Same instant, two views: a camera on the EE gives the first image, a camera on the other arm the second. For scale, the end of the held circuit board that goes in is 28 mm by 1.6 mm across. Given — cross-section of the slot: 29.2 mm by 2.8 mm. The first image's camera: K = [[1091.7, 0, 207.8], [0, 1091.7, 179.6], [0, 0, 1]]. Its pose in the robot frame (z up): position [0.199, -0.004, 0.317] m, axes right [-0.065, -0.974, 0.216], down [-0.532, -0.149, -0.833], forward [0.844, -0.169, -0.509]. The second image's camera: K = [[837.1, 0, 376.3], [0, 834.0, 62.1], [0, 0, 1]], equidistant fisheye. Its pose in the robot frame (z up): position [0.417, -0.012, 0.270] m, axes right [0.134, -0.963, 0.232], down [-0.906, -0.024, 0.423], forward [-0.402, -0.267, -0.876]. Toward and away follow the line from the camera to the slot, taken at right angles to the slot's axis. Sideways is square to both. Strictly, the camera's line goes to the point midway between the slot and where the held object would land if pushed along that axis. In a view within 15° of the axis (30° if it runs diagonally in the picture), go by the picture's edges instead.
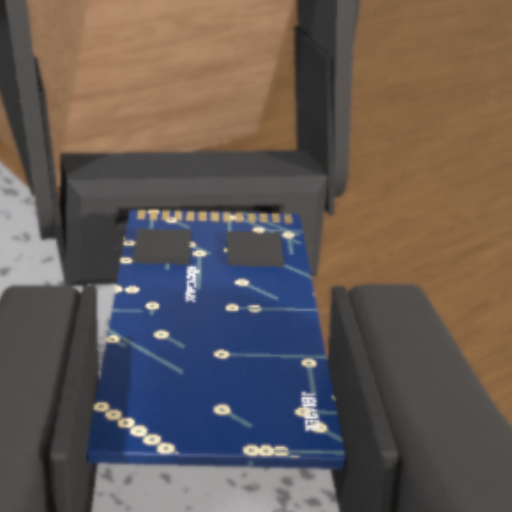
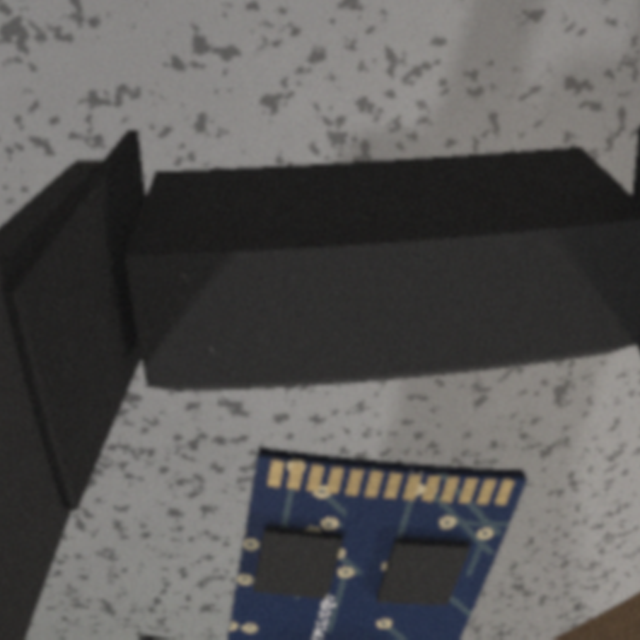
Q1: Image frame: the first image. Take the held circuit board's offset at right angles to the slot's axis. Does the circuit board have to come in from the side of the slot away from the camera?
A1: No
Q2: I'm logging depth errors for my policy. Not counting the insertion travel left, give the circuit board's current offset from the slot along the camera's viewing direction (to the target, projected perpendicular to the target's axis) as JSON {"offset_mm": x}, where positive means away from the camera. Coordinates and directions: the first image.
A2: {"offset_mm": -4.1}
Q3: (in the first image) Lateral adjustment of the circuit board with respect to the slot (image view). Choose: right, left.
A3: Left
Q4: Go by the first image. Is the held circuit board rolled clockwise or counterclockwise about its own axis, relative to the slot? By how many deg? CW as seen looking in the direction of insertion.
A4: Counterclockwise, 2°
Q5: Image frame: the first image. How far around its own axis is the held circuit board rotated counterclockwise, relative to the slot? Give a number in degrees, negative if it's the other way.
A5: +2
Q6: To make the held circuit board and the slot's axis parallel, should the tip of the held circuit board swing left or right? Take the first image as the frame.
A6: Left
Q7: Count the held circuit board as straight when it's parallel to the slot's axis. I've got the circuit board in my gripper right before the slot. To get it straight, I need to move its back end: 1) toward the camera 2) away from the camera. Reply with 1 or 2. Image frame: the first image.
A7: 2
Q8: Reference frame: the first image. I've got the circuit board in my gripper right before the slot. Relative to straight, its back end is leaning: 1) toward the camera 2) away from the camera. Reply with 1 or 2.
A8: 1
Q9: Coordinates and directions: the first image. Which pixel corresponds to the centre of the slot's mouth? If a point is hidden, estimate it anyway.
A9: (200, 215)
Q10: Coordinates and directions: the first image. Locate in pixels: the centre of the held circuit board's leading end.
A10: (214, 215)
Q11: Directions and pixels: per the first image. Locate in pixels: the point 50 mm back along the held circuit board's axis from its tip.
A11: (215, 376)
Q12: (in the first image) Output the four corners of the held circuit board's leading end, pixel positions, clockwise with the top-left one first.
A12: (130, 209), (299, 213), (298, 222), (129, 218)
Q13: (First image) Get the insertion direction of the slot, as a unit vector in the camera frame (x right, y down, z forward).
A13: [-0.21, -0.36, 0.91]
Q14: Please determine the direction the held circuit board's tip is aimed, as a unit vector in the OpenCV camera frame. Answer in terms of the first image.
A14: [0.00, -0.36, 0.93]
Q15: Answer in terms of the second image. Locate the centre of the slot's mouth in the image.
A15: (391, 356)
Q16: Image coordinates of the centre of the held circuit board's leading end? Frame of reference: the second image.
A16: (396, 465)
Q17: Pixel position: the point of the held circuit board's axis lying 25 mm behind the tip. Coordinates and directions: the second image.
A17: (352, 613)
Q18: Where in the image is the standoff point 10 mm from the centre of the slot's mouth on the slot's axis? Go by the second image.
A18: (392, 432)
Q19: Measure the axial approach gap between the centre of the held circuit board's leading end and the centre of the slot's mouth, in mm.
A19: 10.8 mm
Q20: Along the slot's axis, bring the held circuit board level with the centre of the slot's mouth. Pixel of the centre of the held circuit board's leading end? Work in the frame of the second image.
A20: (395, 382)
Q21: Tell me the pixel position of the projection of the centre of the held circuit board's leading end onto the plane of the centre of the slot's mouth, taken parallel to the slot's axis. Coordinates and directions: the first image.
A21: (201, 191)
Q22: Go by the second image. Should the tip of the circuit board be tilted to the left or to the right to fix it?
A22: The tip should be tilted to the left.
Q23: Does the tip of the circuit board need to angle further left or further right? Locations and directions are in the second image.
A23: Further left
